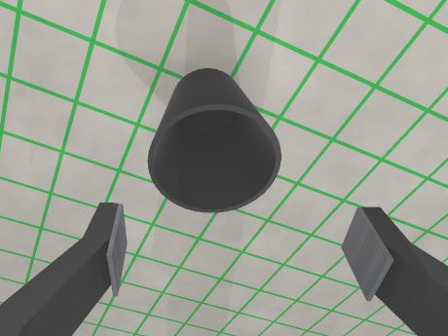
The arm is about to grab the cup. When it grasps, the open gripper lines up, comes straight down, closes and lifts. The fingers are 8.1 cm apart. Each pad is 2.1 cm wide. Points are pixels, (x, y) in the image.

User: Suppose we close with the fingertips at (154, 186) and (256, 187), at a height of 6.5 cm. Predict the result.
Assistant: It slips out as the fingers close.
